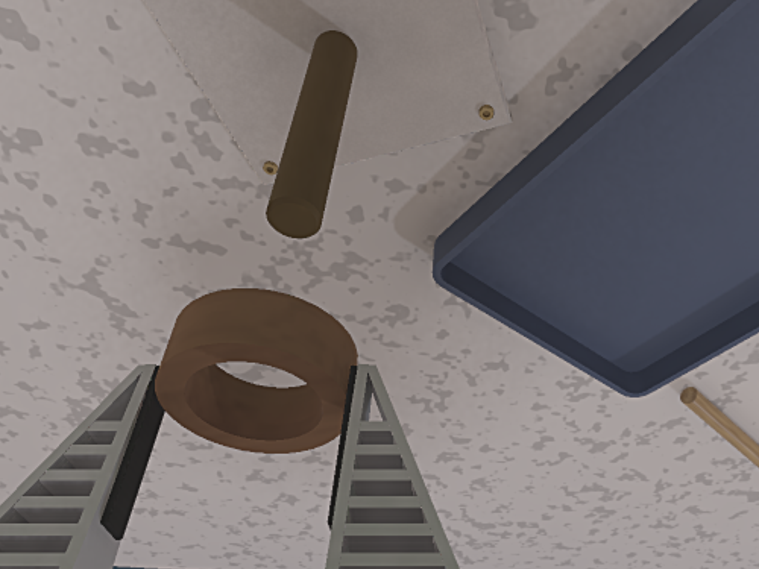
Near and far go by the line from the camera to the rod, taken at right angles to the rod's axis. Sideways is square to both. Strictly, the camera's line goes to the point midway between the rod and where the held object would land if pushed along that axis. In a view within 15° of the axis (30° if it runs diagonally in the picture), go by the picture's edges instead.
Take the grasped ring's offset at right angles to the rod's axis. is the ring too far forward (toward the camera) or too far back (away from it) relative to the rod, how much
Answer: too far back, 2.6 mm
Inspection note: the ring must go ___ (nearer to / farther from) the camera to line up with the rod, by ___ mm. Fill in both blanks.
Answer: Nearer to, 2.6 mm
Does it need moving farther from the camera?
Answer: No.
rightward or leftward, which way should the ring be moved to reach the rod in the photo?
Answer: leftward
